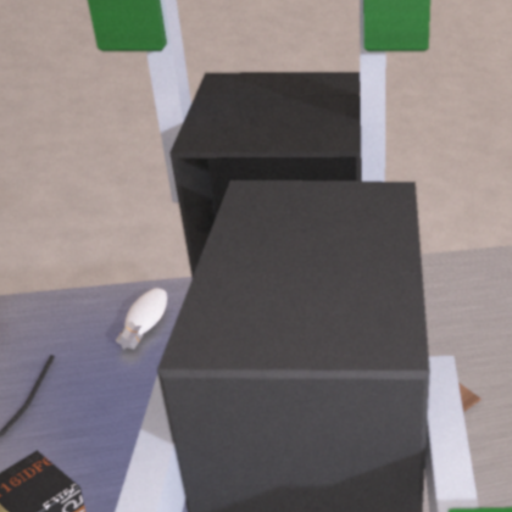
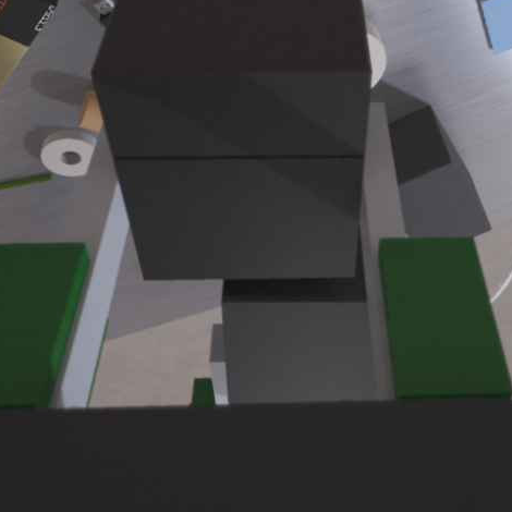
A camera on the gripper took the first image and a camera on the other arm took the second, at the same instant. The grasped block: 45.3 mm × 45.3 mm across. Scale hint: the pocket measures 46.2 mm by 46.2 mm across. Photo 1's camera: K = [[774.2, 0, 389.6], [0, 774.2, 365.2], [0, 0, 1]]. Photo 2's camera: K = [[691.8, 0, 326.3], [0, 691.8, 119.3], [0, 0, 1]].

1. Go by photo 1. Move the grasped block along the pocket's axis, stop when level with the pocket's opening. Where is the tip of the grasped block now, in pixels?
(328,236)

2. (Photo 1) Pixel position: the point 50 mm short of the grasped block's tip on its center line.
(312,376)

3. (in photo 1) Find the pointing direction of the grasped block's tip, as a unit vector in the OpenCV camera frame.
[-0.01, -0.60, 0.80]

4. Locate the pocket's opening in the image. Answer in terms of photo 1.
(274,236)

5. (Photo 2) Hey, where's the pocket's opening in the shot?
(254,199)

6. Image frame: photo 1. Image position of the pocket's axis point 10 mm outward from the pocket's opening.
(271,255)

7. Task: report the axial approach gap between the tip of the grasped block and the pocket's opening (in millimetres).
12.7 mm

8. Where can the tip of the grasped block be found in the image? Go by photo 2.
(311,230)

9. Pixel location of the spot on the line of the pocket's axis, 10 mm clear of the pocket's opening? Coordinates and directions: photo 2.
(255,224)

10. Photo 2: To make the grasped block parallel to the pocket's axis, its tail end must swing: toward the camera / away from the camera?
Away

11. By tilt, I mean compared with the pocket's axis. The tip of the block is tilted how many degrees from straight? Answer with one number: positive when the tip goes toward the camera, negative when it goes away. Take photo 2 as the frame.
-2°

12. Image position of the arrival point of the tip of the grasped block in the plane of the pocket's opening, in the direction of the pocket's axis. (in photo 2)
(311,198)

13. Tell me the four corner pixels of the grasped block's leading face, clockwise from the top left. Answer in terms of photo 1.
(235,182), (411,183), (407,328), (252,328)

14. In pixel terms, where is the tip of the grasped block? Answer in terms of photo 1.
(327,260)

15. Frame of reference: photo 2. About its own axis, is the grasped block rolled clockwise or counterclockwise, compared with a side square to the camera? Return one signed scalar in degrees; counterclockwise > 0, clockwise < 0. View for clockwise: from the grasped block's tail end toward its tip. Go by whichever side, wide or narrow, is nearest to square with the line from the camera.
-4

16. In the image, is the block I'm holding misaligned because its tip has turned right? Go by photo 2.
Yes

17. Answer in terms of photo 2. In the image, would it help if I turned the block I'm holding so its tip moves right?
No

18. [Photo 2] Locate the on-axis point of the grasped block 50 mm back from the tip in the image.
(304,334)
